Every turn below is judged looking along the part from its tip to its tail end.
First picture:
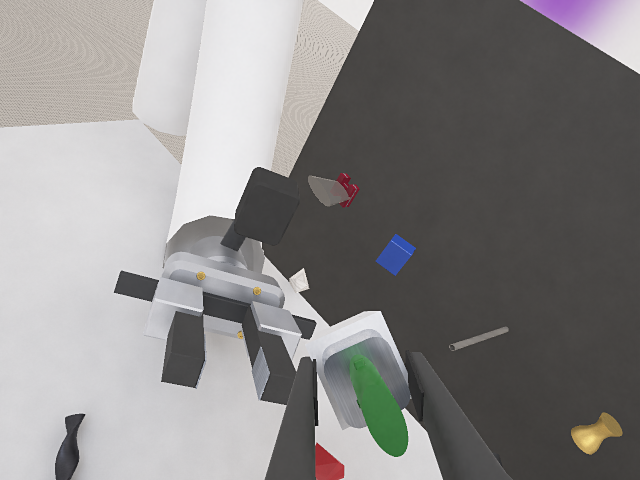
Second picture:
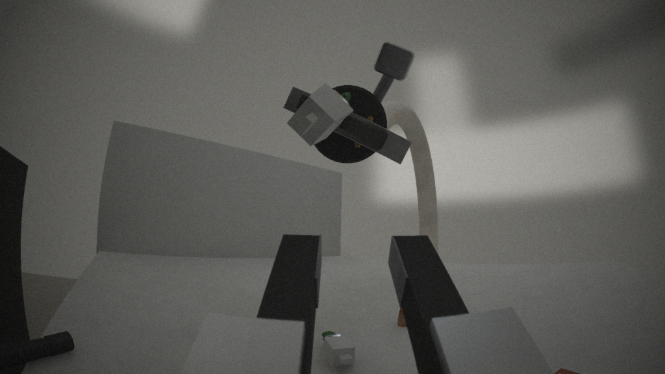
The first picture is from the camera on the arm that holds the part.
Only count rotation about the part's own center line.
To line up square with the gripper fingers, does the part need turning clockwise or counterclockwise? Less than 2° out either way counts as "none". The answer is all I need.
counterclockwise
